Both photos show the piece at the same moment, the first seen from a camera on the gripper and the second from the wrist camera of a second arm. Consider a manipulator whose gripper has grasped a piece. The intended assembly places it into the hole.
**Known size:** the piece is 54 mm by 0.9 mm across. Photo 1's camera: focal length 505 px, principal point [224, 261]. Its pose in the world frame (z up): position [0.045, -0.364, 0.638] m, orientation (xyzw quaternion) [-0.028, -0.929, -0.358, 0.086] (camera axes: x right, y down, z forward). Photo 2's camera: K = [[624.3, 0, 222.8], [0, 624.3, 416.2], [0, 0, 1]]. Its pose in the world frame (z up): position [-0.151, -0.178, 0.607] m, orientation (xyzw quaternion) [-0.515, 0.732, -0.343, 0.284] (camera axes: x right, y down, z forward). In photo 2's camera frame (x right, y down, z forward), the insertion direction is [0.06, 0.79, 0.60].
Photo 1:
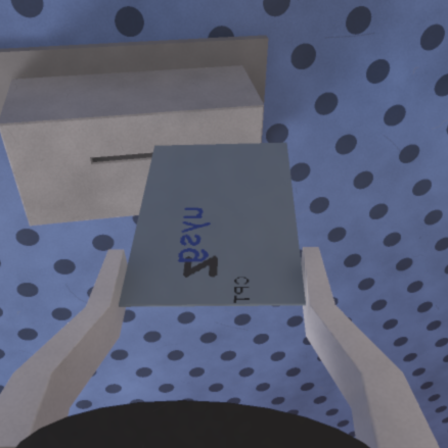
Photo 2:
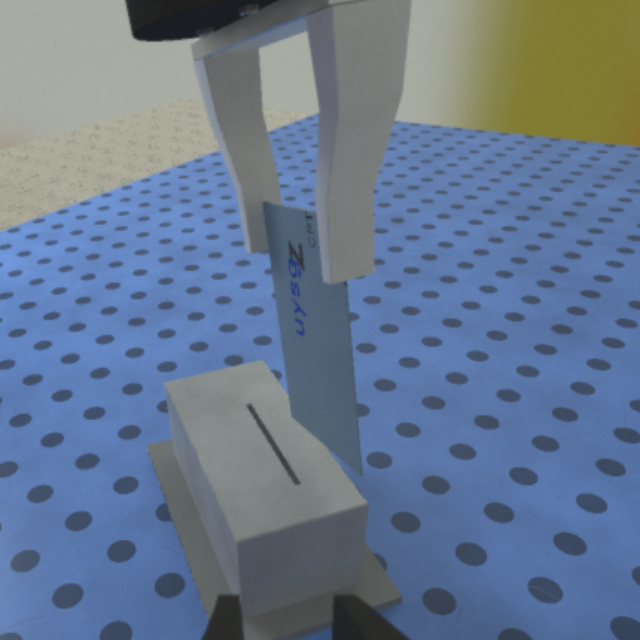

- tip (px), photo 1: [220, 144]
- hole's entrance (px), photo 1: [156, 155]
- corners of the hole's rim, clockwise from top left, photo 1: [92, 158], [219, 147], [219, 152], [92, 163]
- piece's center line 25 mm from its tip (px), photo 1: [218, 180]
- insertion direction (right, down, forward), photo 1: [-0.18, -0.66, 0.73]
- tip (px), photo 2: [323, 443]
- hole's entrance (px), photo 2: [271, 440]
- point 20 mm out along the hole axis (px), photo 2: [271, 401]
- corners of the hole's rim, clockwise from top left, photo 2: [246, 405], [251, 404], [301, 482], [295, 484]
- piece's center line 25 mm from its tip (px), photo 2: [316, 383]
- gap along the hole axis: 14.7 mm
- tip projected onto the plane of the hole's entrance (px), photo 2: [322, 472]
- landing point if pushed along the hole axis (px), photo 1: [214, 127]
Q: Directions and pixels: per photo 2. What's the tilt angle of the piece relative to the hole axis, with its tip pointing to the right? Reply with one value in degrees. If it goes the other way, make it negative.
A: 7
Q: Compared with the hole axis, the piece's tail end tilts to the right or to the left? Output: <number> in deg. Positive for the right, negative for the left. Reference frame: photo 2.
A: -7
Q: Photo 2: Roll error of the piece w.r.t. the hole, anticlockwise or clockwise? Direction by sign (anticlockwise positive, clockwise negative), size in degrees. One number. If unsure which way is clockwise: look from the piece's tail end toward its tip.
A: 3
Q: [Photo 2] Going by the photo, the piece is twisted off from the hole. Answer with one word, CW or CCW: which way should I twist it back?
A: CW
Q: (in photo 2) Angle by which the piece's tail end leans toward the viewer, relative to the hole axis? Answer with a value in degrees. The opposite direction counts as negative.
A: -10
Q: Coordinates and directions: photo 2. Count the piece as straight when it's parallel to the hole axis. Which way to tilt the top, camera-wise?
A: Toward the camera.
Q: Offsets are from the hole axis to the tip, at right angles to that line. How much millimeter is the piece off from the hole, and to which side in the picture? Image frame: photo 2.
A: 20.3 mm to the right
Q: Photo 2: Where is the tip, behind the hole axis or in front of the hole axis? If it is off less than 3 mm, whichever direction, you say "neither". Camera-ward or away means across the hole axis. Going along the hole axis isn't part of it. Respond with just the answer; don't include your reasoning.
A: in front
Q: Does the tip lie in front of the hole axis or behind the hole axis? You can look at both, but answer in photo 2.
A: in front
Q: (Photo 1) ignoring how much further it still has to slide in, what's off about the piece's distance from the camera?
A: it's too close
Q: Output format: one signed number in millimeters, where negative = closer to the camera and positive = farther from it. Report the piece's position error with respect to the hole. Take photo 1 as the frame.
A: -6.1
